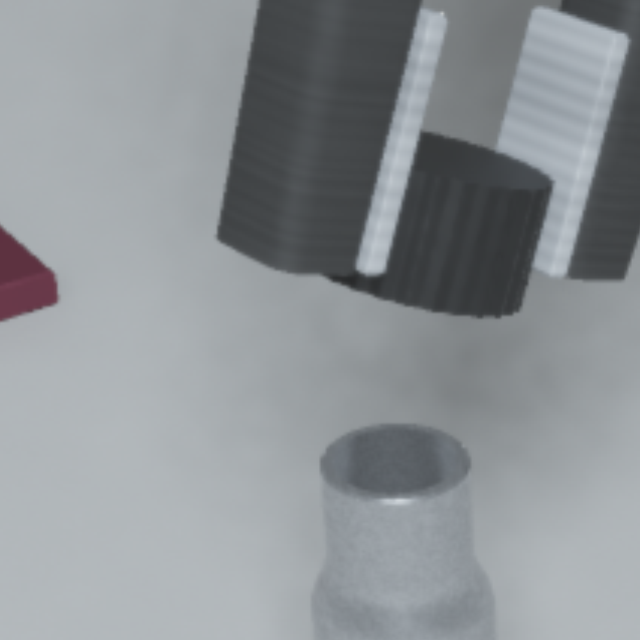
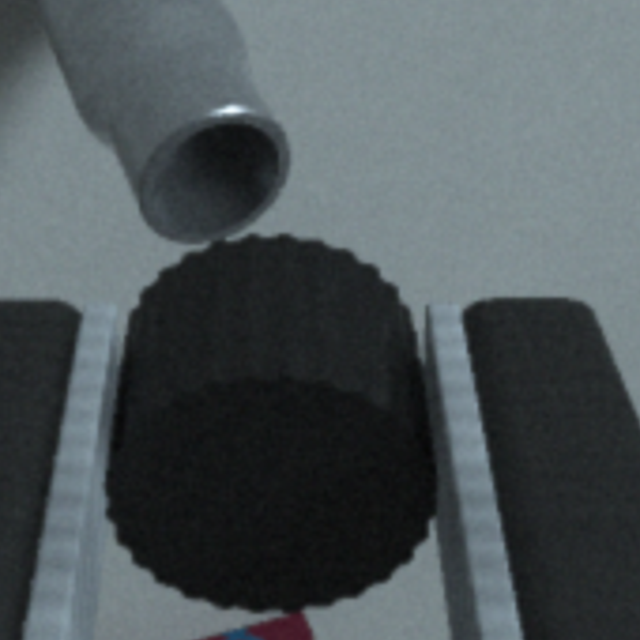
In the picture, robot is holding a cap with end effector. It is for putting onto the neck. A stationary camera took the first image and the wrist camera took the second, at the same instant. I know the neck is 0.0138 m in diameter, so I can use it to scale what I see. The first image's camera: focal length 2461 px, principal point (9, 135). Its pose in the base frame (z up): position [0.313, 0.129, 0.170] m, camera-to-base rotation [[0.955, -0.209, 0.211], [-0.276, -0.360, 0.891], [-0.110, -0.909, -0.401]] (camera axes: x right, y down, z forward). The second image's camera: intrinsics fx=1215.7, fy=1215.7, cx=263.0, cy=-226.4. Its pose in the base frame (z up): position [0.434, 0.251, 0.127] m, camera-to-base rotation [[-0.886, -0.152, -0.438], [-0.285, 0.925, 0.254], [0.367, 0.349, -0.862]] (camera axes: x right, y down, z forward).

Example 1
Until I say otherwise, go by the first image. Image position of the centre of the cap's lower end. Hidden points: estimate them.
(406, 277)
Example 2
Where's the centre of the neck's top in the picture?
(394, 460)
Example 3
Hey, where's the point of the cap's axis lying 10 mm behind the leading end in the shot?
(433, 171)
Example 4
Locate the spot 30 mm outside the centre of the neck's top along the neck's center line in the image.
(378, 165)
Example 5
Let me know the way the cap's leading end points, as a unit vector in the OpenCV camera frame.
[-0.21, 0.96, 0.21]
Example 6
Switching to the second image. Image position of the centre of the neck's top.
(217, 179)
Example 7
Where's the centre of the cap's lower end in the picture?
(270, 349)
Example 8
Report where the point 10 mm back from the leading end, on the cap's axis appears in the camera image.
(271, 477)
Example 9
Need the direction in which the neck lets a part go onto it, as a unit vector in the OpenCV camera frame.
[-0.37, -0.35, 0.86]
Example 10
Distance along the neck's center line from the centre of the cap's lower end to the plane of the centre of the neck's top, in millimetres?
18 mm
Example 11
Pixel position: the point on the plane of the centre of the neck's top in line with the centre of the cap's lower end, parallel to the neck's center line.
(190, 185)
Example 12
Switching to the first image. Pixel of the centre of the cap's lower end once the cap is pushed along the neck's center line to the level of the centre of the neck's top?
(415, 451)
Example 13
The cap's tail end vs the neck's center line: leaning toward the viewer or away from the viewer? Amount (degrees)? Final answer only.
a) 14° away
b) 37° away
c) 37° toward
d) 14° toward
a
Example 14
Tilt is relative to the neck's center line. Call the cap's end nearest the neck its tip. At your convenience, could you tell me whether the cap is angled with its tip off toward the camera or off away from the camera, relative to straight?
Toward
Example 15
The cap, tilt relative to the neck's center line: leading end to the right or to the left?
left
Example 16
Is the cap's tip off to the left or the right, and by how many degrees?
The left, 17°
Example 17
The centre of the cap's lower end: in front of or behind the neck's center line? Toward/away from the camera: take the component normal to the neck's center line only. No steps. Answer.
behind
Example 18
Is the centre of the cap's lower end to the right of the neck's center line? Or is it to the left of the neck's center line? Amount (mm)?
right, 2 mm
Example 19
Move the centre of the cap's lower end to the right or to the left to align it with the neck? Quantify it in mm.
left, 2 mm
